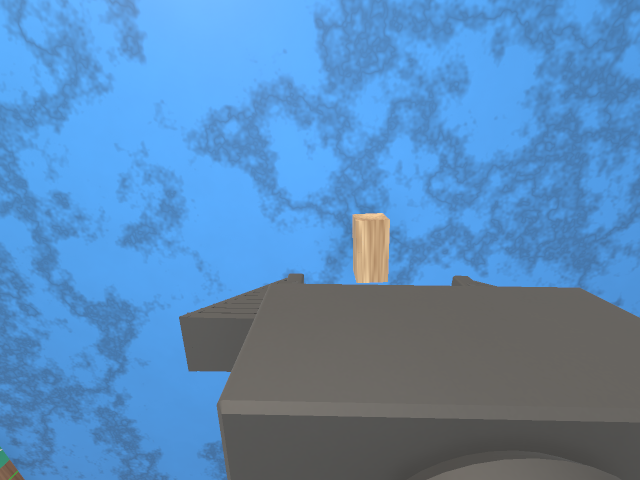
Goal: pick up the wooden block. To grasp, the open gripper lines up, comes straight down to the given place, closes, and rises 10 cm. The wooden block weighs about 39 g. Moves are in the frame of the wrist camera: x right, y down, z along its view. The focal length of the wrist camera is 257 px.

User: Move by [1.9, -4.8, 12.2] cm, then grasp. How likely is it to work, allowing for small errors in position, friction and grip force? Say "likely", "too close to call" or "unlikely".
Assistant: too close to call

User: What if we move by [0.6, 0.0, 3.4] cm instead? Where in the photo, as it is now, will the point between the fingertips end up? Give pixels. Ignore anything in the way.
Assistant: [375, 274]

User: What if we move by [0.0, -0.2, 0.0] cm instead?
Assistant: [377, 279]

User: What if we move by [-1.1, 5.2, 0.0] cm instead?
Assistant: [357, 378]

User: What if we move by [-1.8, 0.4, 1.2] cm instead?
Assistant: [341, 285]

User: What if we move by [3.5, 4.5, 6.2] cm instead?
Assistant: [404, 327]

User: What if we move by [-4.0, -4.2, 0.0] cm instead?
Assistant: [303, 203]

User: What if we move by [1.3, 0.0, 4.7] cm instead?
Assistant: [381, 271]

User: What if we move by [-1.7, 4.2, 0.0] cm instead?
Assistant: [345, 359]
